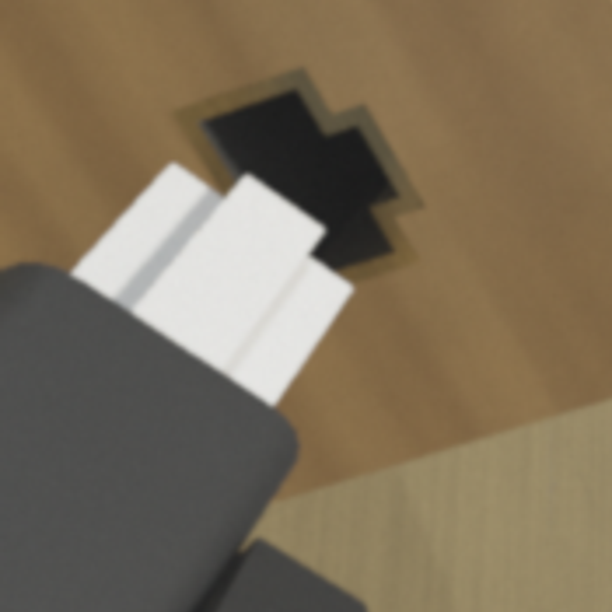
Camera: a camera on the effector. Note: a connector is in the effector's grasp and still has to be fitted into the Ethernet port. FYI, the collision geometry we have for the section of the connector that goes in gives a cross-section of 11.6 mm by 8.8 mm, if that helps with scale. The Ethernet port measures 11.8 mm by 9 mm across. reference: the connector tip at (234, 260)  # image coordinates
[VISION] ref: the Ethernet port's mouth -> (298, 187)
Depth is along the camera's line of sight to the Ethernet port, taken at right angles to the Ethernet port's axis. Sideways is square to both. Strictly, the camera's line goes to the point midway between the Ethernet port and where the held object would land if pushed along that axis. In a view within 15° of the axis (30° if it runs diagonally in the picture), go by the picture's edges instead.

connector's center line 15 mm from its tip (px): (116, 409)
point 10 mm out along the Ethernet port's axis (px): (230, 265)
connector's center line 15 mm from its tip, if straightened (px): (112, 399)
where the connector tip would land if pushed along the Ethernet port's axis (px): (298, 187)

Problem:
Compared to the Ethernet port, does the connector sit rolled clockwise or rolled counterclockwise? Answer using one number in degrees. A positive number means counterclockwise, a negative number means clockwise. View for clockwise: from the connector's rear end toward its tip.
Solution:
26.2

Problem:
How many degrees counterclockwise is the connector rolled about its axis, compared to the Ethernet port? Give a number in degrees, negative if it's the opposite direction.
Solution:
26.2

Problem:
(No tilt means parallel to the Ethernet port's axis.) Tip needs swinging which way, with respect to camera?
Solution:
Away from the camera.

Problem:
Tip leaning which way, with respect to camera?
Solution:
Toward the camera.

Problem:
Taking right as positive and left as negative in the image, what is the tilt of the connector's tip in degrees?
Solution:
-1.7°

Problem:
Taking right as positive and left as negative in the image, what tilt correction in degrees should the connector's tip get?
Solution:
1.7°
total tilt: 2.3 deg
